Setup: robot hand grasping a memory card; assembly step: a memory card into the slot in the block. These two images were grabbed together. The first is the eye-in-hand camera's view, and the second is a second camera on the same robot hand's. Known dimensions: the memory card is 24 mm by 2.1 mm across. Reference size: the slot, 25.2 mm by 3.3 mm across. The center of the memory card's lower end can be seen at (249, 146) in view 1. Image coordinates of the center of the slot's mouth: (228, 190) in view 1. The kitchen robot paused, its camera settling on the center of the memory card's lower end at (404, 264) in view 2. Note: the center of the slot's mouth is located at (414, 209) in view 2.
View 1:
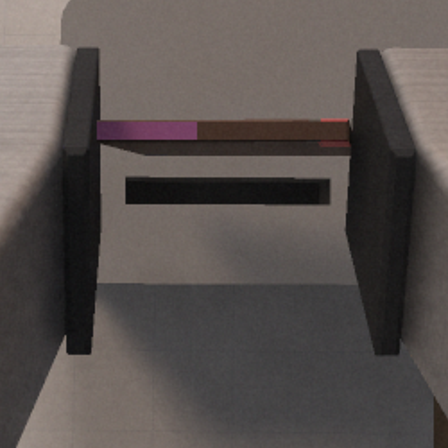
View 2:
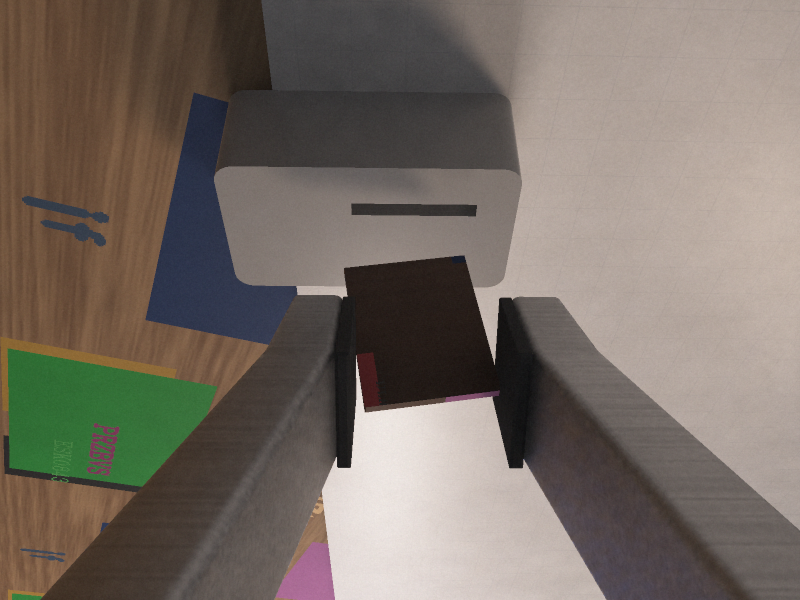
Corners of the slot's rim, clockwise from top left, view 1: (125, 176), (330, 178), (331, 205), (124, 203)
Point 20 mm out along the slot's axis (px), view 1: (237, 184)
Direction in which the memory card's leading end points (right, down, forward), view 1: [0.13, 0.11, 0.99]
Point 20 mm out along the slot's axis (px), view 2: (415, 287)
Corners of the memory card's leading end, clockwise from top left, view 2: (343, 267), (464, 254), (463, 261), (344, 274)
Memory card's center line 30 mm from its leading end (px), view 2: (431, 391)
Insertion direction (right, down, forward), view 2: [-0.01, -0.79, 0.61]
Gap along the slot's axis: 10.3 mm
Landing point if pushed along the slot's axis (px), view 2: (404, 225)
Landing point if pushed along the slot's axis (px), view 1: (243, 152)

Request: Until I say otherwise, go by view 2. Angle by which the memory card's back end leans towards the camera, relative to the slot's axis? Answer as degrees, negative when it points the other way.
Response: 1

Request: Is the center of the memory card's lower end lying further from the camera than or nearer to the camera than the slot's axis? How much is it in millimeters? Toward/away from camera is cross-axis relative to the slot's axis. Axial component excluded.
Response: Further, 4.6 mm

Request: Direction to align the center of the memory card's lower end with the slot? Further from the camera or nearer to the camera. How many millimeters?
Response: Nearer, 4.6 mm

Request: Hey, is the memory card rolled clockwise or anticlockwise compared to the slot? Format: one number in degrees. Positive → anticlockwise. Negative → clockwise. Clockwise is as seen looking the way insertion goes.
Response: 0

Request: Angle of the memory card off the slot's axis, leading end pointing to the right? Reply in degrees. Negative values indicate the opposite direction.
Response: -9

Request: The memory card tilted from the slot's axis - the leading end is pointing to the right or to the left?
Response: Left
